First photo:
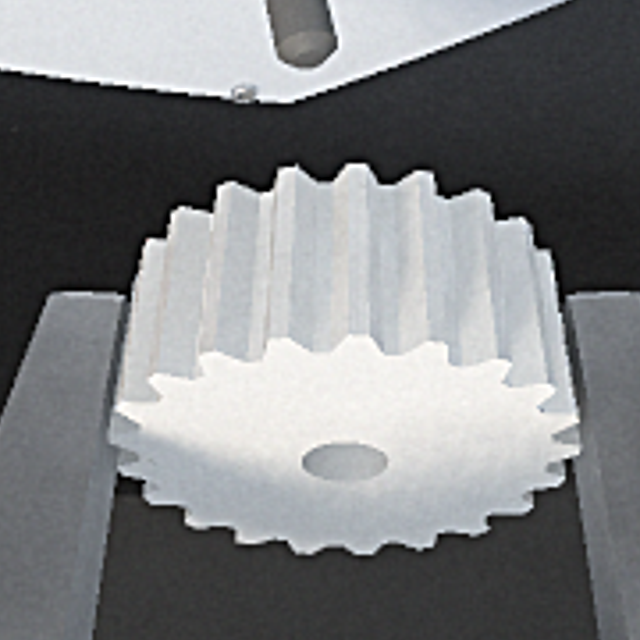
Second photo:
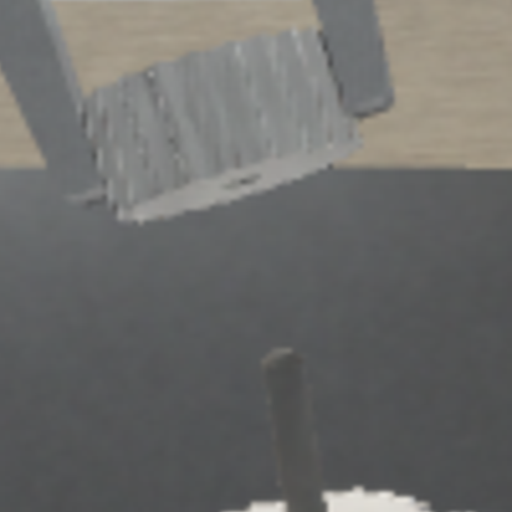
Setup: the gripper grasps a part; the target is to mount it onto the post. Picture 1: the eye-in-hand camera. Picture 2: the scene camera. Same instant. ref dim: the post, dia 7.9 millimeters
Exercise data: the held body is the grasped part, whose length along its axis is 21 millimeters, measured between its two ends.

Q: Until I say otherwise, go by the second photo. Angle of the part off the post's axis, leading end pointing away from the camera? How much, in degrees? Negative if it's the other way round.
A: -18
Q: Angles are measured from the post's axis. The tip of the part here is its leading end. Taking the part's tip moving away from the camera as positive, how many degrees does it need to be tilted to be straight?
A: 18°
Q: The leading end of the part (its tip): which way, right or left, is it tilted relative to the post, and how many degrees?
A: Right, 10°
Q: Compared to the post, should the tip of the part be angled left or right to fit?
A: Left.
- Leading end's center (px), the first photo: [345, 301]
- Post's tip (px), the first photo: [310, 60]
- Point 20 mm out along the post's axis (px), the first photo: [343, 200]
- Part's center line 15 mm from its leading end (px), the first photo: [344, 413]
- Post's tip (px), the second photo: [281, 352]
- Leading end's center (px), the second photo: [240, 182]
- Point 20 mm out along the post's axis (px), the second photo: [265, 245]
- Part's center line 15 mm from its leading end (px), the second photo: [213, 102]
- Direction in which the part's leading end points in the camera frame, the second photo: [0.31, 0.95, 0.07]
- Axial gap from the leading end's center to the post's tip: 32.1 mm
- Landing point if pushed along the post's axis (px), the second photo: [267, 355]
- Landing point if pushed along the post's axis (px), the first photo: [290, 68]
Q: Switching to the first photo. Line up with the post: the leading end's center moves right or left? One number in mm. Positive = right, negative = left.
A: 2.5
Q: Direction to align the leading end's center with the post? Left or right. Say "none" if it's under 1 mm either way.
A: Right
